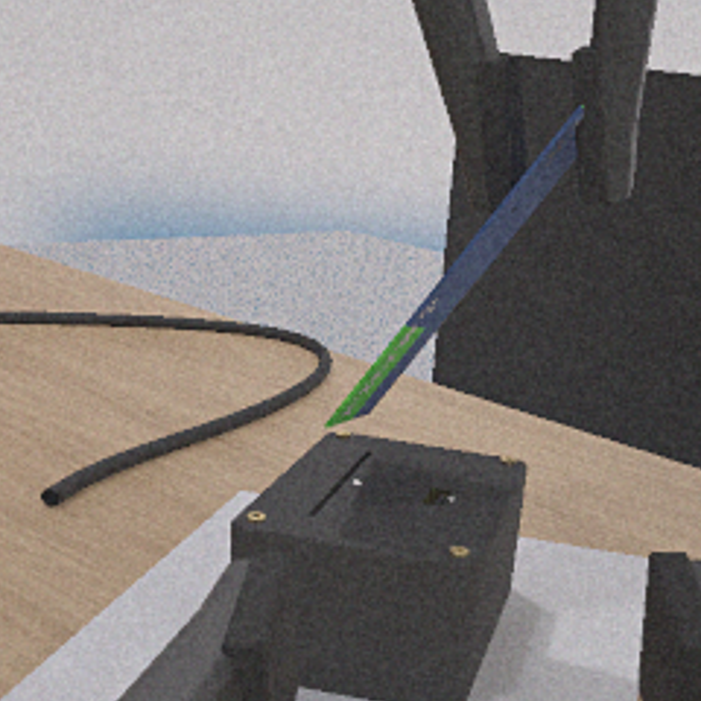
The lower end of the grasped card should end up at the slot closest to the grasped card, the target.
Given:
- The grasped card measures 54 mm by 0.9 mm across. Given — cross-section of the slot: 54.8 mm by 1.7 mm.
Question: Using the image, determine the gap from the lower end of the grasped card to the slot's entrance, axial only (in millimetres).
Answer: 16
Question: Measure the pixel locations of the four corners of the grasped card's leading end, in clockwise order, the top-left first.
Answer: [324, 426], [365, 412], [368, 414], [327, 428]
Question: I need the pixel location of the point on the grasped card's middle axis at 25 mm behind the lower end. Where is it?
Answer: [412, 339]
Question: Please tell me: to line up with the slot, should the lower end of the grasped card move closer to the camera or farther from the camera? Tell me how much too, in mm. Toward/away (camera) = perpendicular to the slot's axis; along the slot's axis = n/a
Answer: Hard to tell from this view: somewhere between 6 mm closer and 4 mm farther. A closer look or another angle would help.
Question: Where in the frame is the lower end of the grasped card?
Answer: [348, 420]
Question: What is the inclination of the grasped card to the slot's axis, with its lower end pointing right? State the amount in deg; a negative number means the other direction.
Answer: -34
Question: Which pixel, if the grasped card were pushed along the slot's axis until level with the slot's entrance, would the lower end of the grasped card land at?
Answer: [343, 481]
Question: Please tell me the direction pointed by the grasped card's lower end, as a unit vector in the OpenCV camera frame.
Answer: [-0.64, 0.72, 0.26]
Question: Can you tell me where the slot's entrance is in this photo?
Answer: [342, 481]
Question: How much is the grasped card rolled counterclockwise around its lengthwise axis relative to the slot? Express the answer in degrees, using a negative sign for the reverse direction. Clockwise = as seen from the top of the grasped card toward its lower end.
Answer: 0
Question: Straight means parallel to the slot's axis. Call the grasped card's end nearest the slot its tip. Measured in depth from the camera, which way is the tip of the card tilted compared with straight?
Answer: Toward the camera
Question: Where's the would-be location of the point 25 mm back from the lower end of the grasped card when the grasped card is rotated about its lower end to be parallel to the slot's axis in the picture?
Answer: [355, 316]
